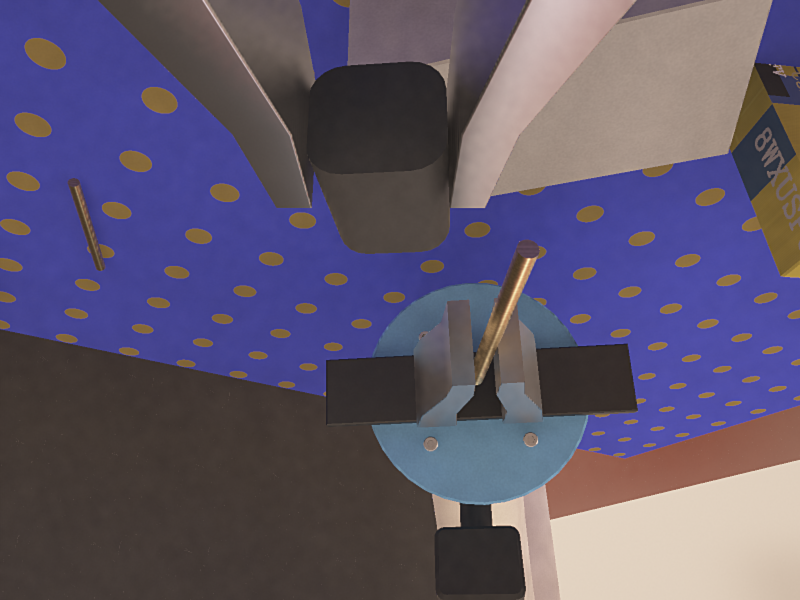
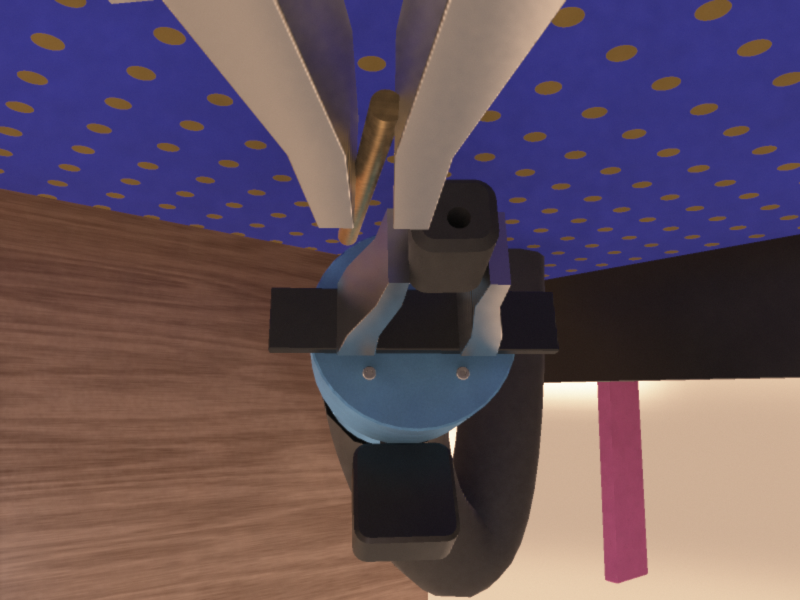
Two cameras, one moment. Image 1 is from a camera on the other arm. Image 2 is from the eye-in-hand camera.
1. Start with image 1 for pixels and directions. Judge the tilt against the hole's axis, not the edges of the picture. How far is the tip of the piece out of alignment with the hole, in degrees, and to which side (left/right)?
7.8 degrees, right
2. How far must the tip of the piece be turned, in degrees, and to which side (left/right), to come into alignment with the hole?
7.8 degrees, left
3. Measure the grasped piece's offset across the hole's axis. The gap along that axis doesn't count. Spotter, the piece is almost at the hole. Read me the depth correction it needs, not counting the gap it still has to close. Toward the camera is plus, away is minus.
-5 mm
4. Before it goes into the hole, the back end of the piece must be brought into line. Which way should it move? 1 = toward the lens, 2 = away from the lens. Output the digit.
2
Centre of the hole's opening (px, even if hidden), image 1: (391, 221)
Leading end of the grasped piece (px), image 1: (528, 248)
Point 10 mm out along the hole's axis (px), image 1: (396, 244)
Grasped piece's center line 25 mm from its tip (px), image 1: (501, 313)
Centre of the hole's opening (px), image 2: (458, 217)
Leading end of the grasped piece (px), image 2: (347, 235)
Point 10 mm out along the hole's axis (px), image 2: (464, 196)
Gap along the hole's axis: 3 mm
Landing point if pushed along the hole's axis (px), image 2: (348, 241)
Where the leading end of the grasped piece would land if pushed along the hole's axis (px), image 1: (529, 242)
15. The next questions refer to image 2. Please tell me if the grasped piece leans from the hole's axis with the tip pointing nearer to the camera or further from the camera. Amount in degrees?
9.4 degrees further
